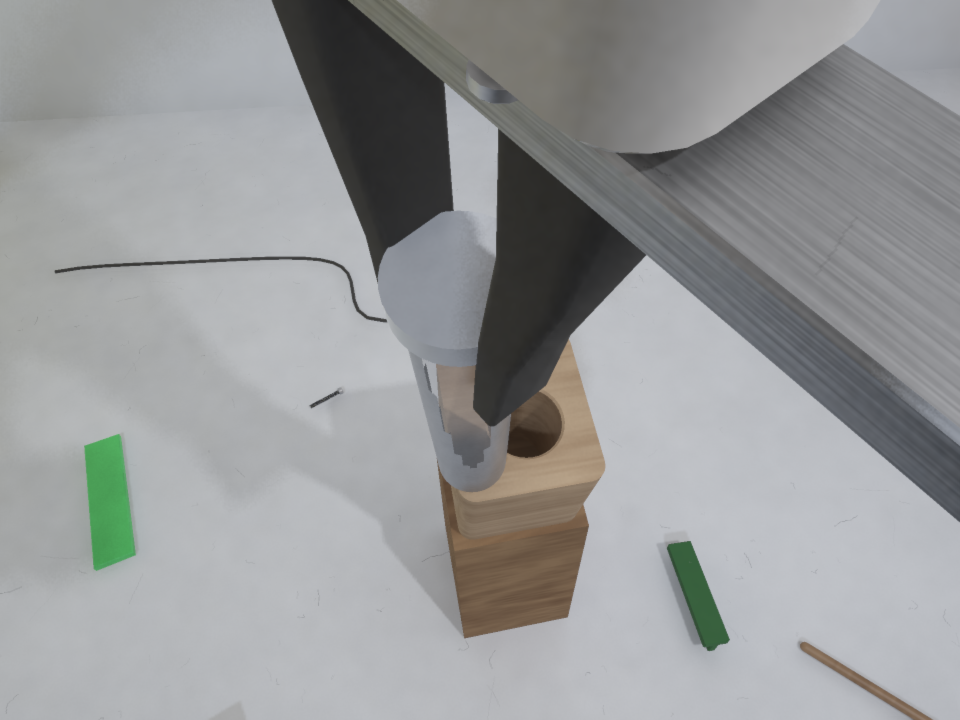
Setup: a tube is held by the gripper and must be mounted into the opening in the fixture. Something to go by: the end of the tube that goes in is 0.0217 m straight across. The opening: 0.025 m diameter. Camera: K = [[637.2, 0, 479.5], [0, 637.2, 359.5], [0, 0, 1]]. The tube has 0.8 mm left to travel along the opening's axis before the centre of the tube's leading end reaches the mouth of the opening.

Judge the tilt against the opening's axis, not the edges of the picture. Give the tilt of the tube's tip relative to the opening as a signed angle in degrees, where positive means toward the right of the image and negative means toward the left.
+2°

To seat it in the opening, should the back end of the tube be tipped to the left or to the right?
right
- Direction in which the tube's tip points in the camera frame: [0.01, 0.41, 0.91]
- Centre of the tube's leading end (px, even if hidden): (472, 459)
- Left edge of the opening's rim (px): (488, 415)
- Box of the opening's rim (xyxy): [487, 387, 562, 456]

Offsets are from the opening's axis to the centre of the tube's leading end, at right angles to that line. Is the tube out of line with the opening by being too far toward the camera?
Yes

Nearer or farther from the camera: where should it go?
farther

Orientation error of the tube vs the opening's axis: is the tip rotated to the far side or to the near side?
Far side
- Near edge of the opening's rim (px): (519, 456)
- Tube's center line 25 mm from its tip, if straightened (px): (473, 431)
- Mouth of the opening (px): (524, 421)
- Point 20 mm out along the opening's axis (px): (530, 396)
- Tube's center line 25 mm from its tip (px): (470, 436)
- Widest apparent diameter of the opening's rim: 75 px
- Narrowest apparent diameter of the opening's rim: 69 px
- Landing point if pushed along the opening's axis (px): (472, 460)
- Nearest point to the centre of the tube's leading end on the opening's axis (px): (525, 420)
